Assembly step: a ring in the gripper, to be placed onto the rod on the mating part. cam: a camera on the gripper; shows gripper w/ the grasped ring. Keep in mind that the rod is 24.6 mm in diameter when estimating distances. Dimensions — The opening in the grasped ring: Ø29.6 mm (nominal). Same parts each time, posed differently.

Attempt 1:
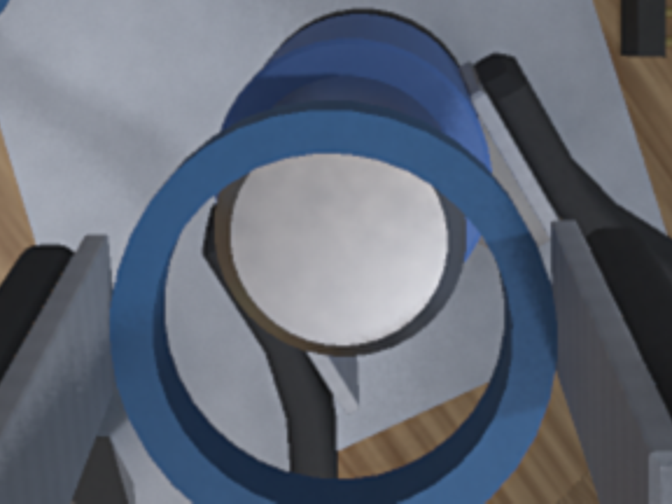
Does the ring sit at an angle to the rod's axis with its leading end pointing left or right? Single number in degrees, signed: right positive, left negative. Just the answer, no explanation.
-2.1
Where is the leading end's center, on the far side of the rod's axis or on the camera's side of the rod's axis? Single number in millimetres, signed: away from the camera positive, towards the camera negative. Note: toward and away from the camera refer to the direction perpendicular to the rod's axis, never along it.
4
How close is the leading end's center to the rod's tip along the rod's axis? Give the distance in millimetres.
8 mm

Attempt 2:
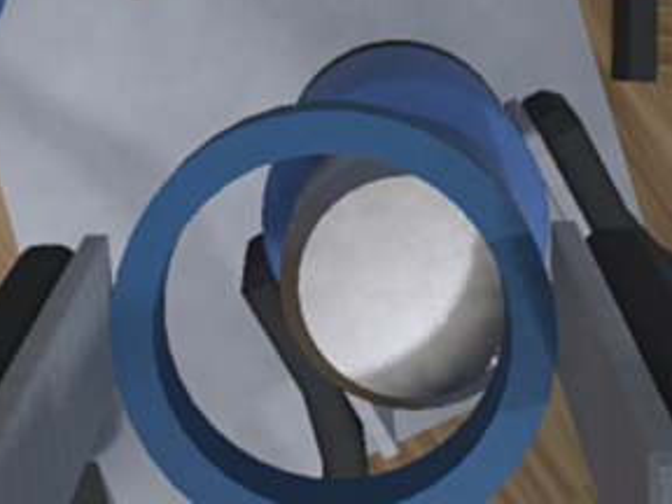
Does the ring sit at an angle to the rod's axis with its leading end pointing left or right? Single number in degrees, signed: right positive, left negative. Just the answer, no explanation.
-0.7
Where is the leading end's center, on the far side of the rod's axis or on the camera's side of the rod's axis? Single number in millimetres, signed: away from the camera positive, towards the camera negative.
0
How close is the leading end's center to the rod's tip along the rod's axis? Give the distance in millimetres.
5 mm
